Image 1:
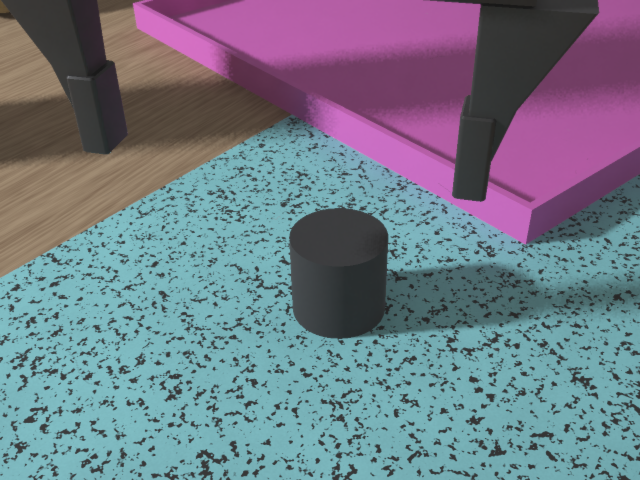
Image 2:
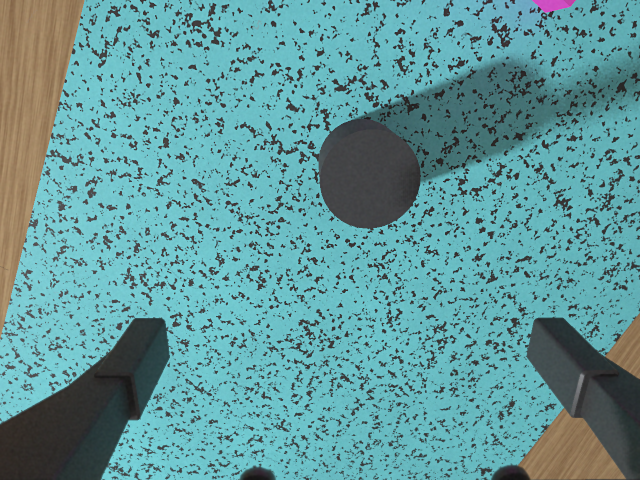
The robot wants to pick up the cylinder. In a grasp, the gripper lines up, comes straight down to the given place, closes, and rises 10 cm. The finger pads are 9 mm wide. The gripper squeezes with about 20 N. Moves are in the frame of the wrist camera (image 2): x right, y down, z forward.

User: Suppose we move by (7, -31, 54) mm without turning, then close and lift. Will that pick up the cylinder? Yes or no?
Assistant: No
